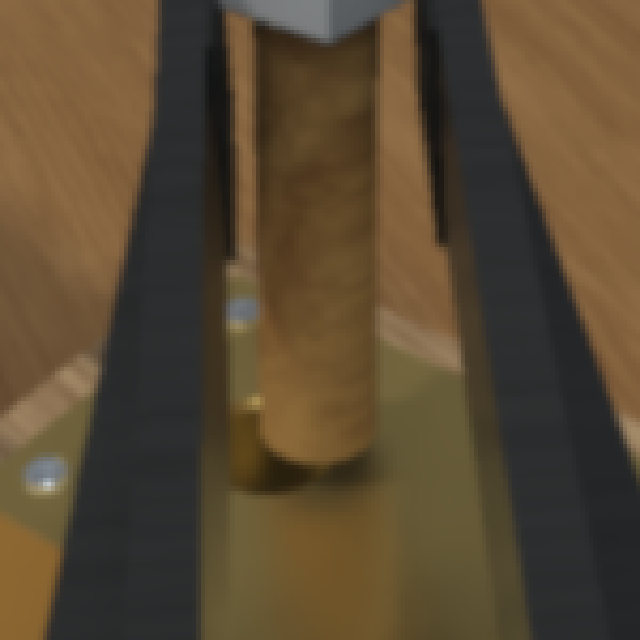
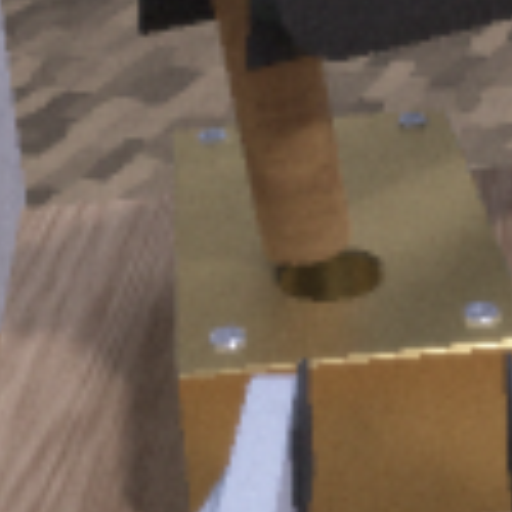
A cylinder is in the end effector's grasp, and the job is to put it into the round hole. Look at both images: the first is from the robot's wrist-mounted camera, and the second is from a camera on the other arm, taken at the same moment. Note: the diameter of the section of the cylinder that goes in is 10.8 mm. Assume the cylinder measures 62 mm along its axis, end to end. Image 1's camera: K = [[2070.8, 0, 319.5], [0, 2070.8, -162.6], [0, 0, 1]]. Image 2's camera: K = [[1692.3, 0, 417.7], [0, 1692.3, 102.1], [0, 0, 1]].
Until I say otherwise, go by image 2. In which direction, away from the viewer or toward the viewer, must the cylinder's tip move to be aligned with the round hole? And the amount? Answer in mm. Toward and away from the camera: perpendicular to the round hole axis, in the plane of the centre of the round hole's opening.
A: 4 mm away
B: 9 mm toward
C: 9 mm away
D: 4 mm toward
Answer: D
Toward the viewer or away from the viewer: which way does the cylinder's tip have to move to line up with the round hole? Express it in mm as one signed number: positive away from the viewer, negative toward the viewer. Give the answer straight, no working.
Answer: -4
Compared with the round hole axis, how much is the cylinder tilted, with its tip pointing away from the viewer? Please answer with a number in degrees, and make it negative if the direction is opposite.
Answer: 1
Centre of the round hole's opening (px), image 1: x=270, y=443
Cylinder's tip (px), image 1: x=318, y=427
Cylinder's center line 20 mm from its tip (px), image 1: x=317, y=236
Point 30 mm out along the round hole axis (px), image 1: x=245, y=173
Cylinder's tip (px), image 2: x=307, y=241
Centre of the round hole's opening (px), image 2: x=330, y=273
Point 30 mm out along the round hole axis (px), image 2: x=317, y=32
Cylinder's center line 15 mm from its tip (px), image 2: x=286, y=128
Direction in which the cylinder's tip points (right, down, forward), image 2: [0.14, 0.90, 0.41]
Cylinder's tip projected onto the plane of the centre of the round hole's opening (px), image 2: x=308, y=258
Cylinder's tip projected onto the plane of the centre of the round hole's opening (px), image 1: x=320, y=446
